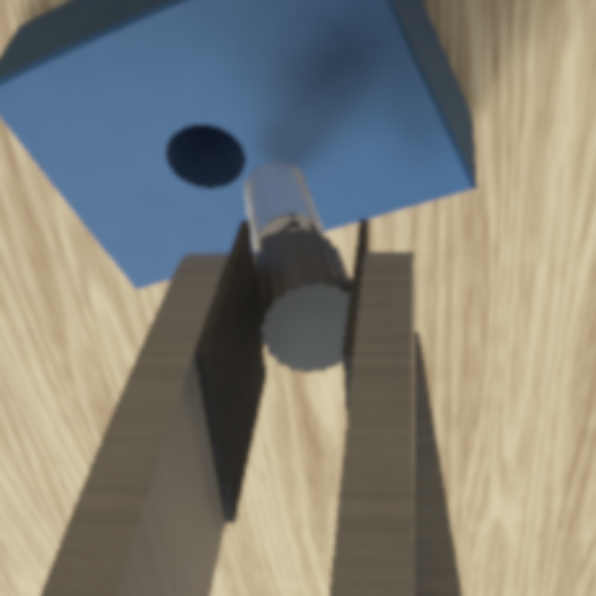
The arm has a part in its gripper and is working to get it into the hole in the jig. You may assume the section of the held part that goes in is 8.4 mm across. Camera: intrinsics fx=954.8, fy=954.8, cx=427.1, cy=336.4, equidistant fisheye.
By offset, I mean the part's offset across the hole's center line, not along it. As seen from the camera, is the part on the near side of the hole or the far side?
near
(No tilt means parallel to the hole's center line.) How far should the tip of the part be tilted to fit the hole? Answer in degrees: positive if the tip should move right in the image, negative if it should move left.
+9°
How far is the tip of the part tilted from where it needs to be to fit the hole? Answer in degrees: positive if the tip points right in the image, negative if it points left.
-9°
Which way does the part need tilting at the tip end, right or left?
Right
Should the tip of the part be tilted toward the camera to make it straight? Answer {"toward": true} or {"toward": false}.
{"toward": true}
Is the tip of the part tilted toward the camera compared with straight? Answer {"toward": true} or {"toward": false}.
{"toward": false}
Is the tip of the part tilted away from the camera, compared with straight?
Yes
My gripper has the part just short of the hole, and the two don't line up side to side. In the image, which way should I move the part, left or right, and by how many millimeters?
Left, 10.3 mm
